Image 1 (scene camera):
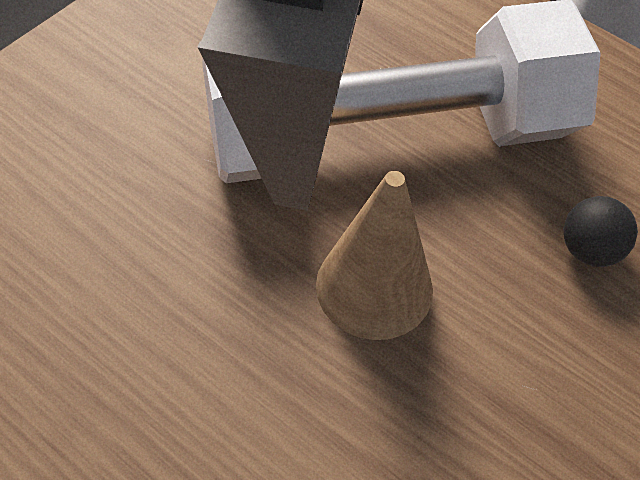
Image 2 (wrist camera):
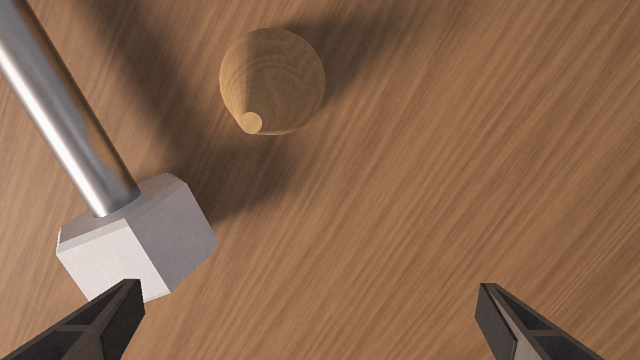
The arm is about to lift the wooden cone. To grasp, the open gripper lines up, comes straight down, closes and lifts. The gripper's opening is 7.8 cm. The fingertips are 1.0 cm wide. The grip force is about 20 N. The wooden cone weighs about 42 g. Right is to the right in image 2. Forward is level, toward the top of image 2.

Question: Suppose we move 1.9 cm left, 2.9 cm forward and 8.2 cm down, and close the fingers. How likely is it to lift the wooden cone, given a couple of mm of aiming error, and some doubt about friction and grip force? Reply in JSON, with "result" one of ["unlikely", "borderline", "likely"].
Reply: {"result": "likely"}

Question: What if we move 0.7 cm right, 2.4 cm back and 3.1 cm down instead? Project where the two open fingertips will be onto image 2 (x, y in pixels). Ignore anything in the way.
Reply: [210, 300] and [455, 303]

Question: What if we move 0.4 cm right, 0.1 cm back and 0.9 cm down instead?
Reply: [171, 278] and [478, 282]

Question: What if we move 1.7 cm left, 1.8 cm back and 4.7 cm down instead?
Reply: [150, 256] and [376, 259]

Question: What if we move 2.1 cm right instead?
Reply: [235, 295] and [567, 299]

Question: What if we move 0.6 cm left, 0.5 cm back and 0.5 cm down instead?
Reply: [130, 302] and [446, 306]

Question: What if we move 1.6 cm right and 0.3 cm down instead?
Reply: [216, 289] and [540, 292]
